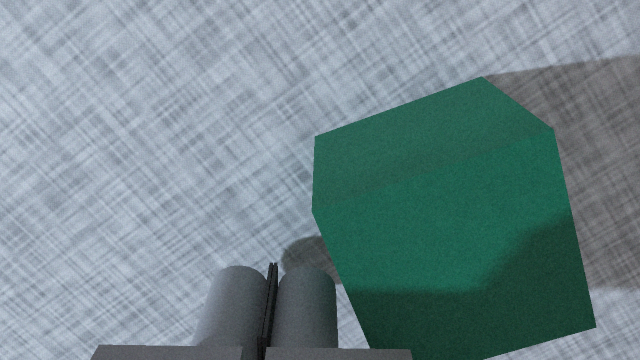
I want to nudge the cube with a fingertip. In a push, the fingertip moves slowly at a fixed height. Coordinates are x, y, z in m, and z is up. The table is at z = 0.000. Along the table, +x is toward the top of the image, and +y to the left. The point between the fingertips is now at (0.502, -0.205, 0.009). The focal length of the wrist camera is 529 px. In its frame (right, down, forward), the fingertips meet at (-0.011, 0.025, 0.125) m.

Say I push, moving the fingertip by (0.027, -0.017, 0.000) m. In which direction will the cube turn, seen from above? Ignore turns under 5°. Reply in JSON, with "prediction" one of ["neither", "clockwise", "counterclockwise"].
{"prediction": "clockwise"}
